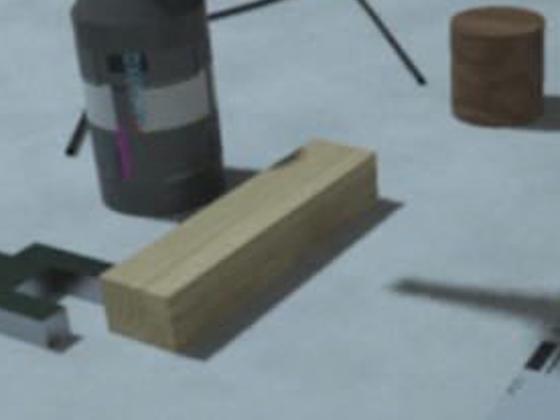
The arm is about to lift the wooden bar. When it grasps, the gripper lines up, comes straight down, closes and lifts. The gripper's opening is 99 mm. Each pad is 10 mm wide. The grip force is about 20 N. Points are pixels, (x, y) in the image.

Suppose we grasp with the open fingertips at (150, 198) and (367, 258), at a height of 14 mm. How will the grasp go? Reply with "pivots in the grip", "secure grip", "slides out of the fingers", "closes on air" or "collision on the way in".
secure grip
